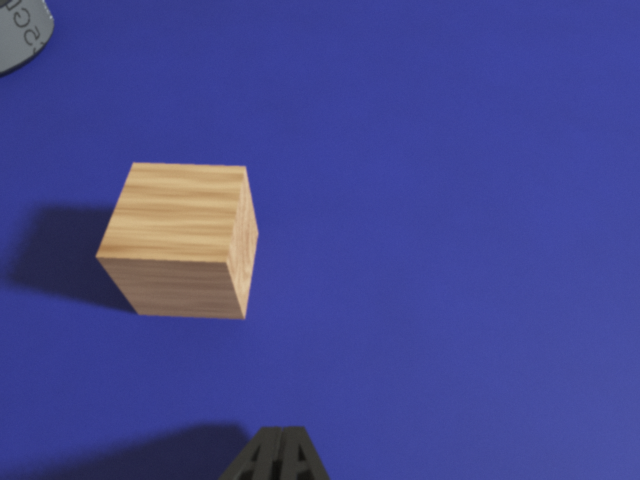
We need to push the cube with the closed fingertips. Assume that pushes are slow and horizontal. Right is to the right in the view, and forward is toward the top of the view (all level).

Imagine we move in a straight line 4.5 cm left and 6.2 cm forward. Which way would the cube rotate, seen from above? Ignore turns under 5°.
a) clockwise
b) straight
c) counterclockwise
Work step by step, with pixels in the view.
The push goes from [283, 448] to [162, 254].
In the view, it goes mostly up.
The center of mass is at [190, 243]. Projected to the push's height, it's at [195, 256].
The push's line passes left of the center of mass.
Pushing up, left of the center of mass, turns it clockwise.
Answer: a

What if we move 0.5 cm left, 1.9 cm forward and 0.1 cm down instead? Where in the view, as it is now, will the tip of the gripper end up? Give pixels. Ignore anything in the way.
[268, 377]

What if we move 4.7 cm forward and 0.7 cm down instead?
[291, 303]
